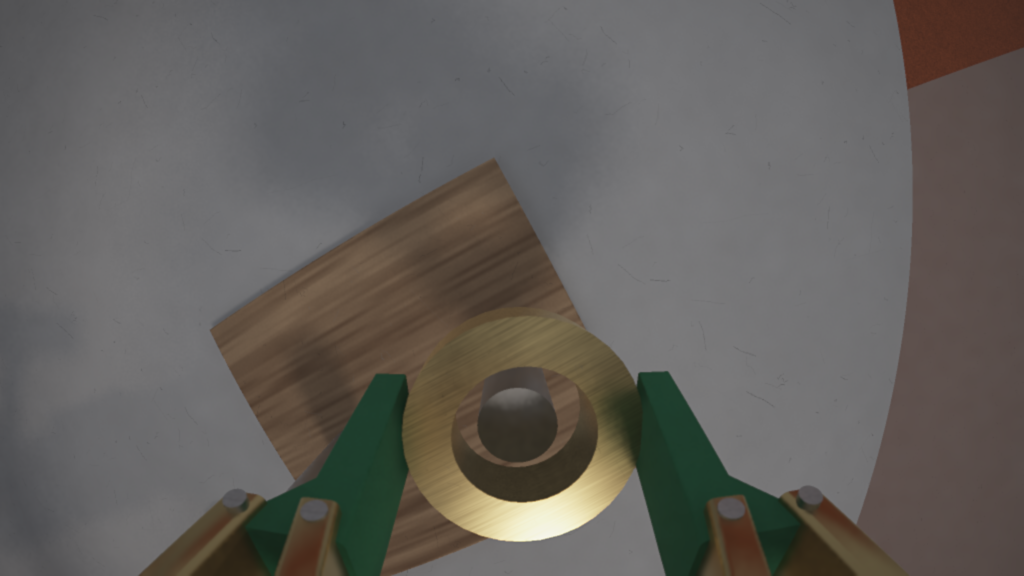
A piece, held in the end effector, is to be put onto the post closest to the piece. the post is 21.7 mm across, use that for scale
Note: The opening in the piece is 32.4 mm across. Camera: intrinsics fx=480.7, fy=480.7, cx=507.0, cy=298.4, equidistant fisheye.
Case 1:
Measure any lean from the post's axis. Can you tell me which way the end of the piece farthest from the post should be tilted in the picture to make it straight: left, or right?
Left
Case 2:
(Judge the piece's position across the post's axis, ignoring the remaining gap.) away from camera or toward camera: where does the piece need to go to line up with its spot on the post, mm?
away from camera, 5.8 mm
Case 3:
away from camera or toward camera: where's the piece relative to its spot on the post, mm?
toward camera, 5.8 mm
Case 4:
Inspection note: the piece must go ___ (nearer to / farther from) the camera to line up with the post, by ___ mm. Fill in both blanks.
Farther from, 5.8 mm
